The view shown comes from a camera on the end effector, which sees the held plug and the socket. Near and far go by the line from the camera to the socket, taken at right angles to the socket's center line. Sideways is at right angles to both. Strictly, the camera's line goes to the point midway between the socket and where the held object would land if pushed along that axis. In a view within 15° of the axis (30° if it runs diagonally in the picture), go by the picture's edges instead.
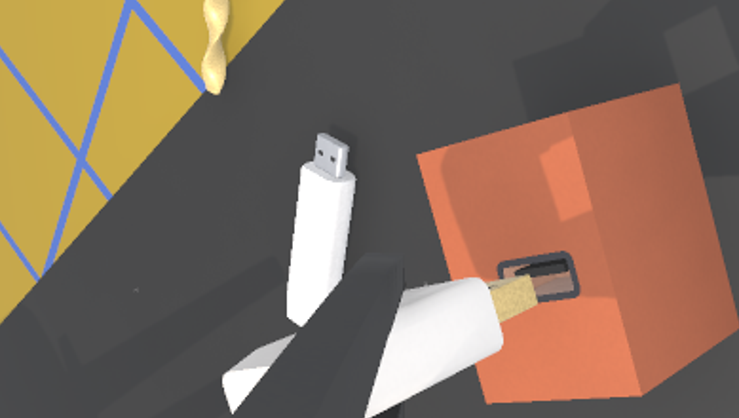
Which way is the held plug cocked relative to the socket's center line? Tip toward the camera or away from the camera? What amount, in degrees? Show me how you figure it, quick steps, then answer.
Tip at (503, 294)
20 mm back along its center line: (408, 338)
If it were straight, that would be at (408, 338)
The difference has a component of 0.0 px away from the camera
At about 5.16 px/mm, that's 0.0 / 5.16 = 0.0 mm
Its back end leans asin(0.0 / 20) = 0° that way
Final answer: 0 degrees

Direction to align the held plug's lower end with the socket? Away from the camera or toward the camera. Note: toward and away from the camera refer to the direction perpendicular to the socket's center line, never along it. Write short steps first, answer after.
Tip at (503, 294), socket at (537, 279)
Gap along the axis ≈ 6.3 mm
Pushed straight in, it lands at (529, 282)
Its miss has a component of 8.8 px away from the camera
Scale that way ≈ 5.11 px/mm
Offset = 8.8 / 5.11 = 1.7 mm
Final answer: toward

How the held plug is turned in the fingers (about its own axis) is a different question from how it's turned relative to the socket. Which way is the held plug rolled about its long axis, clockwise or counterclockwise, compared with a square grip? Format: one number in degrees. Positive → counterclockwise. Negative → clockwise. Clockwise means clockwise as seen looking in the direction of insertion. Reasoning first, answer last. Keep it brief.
Across its tip, its midline runs from (499, 279) to (507, 309)
Square in the fingers, that would run from (504, 279) to (503, 308)
So it's rolled about 23° counterclockwise
Final answer: +23

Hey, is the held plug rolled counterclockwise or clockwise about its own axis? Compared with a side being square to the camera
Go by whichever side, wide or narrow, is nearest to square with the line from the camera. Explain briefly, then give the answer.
Across its tip, its midline runs from (499, 279) to (507, 309)
Square to the camera, that would run from (497, 280) to (510, 308)
So it's rolled about 11° clockwise
Final answer: clockwise

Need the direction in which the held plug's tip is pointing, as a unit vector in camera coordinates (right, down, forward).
[0.61, -0.25, 0.75]
